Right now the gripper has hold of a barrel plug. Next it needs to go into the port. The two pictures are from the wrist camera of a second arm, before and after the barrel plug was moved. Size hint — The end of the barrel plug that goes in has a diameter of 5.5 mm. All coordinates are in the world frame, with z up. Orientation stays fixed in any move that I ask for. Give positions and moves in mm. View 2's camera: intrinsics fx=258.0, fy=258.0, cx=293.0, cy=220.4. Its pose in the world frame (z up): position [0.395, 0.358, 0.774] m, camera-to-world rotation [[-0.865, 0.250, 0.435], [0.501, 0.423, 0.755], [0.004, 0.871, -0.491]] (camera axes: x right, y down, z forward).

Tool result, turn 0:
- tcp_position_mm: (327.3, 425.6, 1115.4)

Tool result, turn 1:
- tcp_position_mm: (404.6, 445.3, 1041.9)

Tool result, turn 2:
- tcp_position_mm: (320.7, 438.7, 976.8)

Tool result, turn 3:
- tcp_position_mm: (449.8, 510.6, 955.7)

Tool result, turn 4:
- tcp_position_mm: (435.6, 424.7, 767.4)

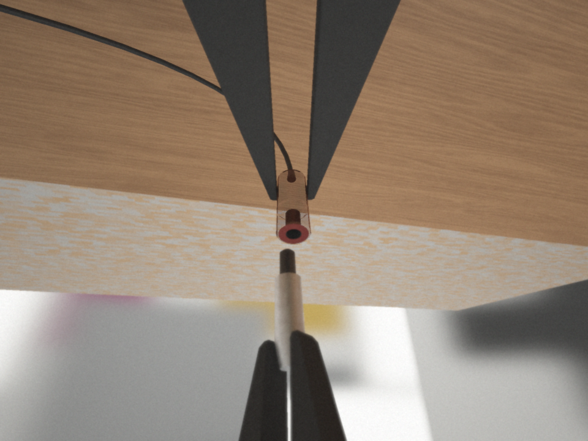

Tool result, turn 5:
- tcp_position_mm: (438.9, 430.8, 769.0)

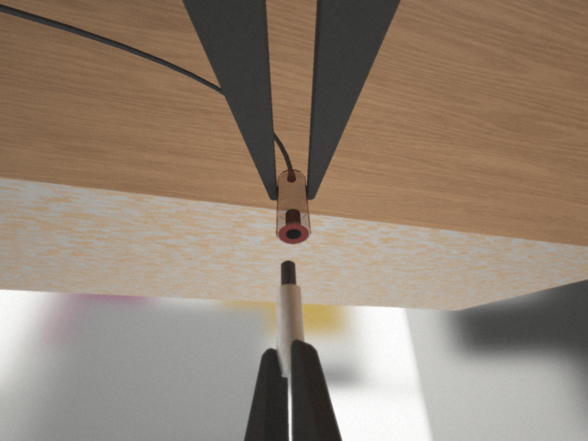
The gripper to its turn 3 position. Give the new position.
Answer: (449.8, 510.6, 955.7)
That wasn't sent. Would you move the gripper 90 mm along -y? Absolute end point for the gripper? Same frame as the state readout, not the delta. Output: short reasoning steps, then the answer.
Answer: Now at (438.9, 430.8, 769.0)
Move by (0.0, -90.0, 0.0)
x: 438.9 + 0.0 = 438.9
y: 430.8 - 90.0 = 340.8
z: 769.0 + 0.0 = 769.0
Final answer: (438.9, 340.8, 769.0)
